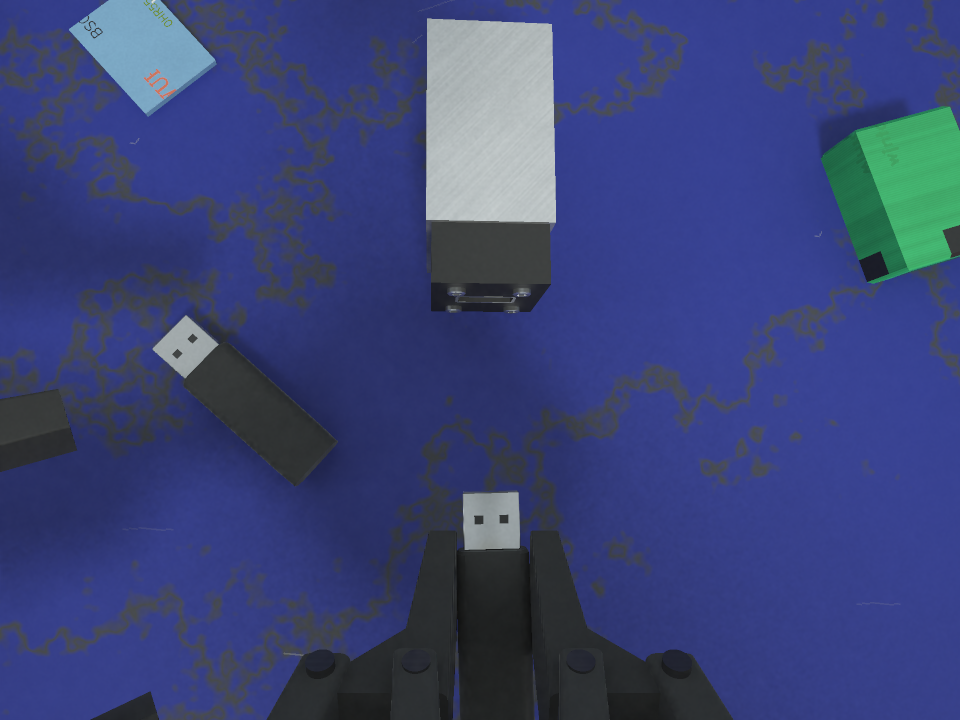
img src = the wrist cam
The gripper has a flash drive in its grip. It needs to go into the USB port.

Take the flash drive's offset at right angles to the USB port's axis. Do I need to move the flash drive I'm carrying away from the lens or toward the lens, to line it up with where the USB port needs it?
I need to move it away from the lens.

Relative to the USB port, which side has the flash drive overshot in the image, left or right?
Right

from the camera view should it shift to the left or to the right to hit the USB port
to the left
